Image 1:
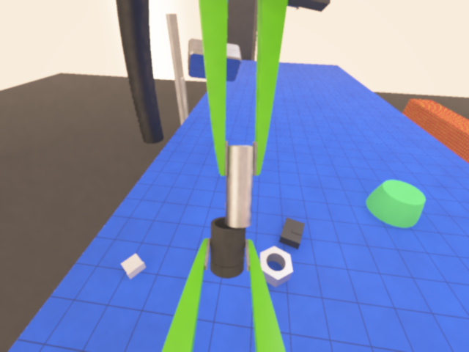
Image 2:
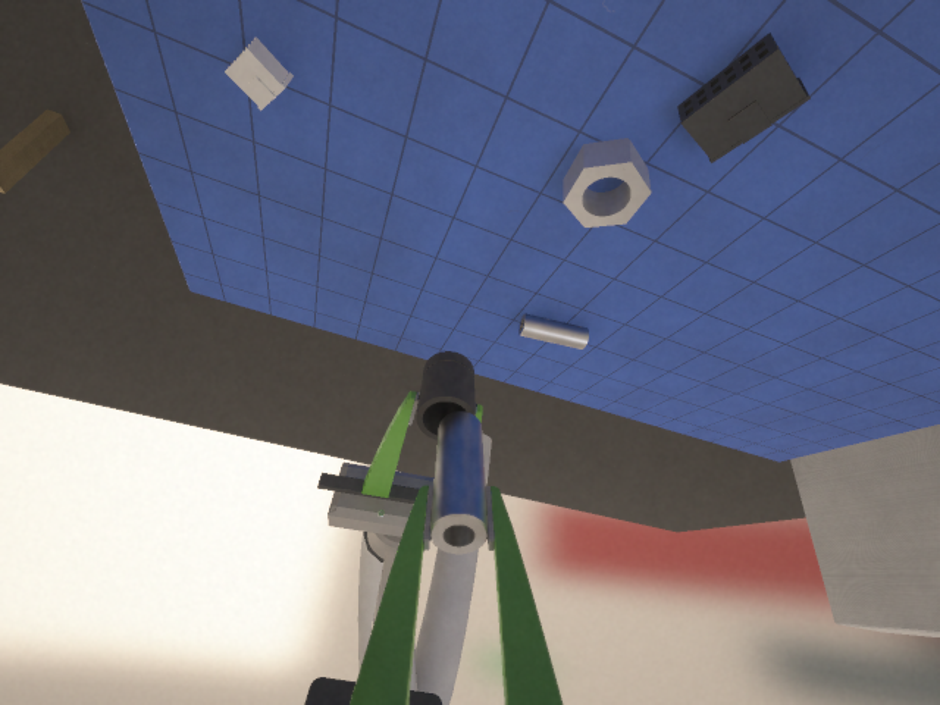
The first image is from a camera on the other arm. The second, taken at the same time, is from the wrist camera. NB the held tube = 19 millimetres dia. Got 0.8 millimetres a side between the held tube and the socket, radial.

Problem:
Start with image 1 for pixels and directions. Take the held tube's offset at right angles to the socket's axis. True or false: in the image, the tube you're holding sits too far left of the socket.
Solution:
False
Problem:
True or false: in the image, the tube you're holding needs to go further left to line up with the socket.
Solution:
True
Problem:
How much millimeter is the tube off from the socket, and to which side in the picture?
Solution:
7.2 mm to the right
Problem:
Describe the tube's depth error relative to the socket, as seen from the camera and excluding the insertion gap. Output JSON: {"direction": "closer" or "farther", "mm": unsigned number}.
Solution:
{"direction": "closer", "mm": 2.4}
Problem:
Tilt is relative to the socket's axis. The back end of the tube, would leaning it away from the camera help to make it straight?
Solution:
No
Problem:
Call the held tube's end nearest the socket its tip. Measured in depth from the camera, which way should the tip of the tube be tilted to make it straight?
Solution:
Away from the camera
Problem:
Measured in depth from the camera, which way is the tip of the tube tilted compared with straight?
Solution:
Toward the camera
